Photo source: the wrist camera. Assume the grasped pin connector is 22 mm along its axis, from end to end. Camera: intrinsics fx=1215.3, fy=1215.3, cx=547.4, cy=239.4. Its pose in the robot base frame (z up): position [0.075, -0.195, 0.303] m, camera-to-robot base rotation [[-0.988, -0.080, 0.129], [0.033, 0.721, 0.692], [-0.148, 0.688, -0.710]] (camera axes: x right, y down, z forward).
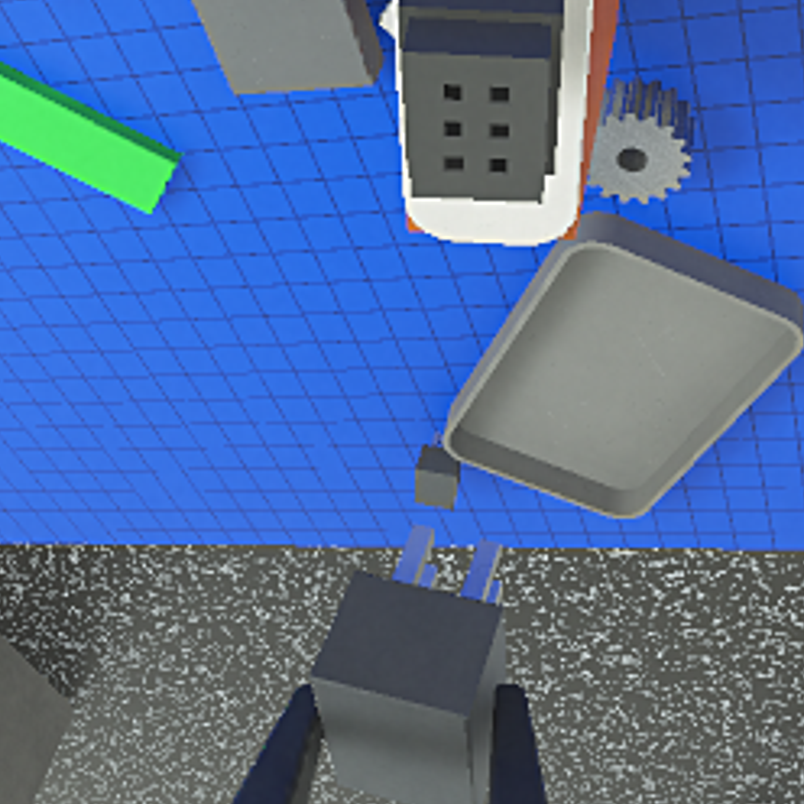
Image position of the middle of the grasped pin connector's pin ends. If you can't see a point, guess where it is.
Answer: (460, 577)
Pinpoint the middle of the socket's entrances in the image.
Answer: (476, 131)
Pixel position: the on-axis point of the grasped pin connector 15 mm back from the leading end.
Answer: (419, 691)
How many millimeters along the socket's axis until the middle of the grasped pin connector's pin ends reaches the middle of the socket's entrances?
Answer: 89 mm
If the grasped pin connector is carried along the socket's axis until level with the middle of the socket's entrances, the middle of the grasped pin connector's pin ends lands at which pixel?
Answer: (504, 115)
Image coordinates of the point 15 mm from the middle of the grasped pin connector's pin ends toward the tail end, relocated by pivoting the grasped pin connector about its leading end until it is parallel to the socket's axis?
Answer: (449, 698)
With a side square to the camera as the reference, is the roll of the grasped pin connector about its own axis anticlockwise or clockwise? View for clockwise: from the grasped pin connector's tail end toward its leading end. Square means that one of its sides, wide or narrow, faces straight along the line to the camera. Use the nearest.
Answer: anticlockwise
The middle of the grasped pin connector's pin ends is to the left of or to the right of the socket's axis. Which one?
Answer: right
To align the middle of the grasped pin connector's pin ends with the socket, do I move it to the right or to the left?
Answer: left
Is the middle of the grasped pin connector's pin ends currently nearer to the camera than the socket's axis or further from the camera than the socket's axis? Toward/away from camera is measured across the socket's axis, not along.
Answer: nearer
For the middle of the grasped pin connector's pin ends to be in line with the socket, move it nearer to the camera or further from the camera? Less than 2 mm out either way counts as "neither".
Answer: further
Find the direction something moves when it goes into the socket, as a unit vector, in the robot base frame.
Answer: [0.11, -0.01, -0.99]
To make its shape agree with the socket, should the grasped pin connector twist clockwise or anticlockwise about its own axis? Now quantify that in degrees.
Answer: 2 degrees clockwise
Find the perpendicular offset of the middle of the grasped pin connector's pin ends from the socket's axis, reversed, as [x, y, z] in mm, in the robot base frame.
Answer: [5.1, 3.6, 0.6]
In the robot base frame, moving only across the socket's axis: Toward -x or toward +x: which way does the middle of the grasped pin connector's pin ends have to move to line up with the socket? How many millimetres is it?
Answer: 5 mm +x
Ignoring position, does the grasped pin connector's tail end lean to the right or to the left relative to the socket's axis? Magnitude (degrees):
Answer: 13 degrees left
